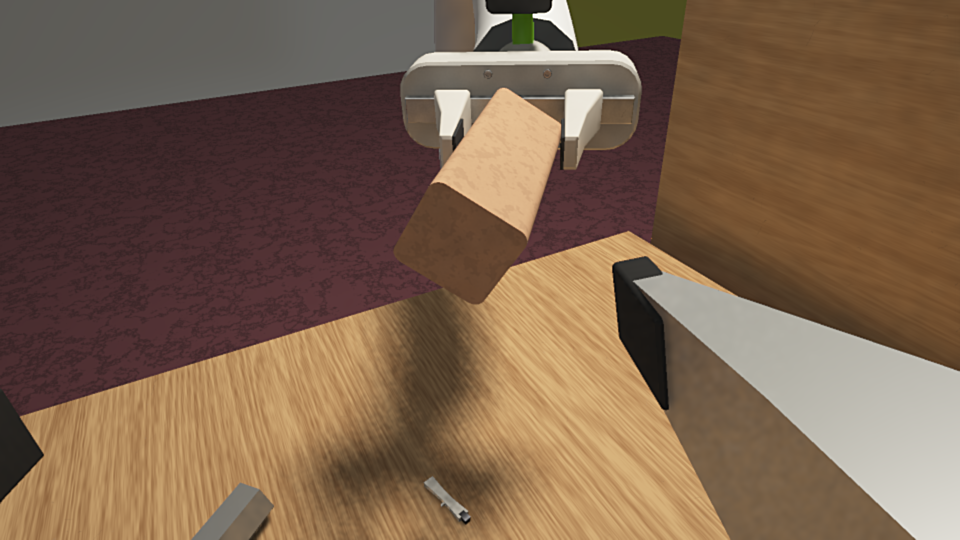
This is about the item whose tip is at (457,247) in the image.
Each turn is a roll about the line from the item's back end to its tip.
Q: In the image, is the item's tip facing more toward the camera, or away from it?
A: toward
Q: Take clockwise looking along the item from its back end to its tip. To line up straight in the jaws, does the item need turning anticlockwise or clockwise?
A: clockwise
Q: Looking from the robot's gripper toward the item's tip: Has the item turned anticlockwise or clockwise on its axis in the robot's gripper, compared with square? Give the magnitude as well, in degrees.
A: anticlockwise, 32 degrees
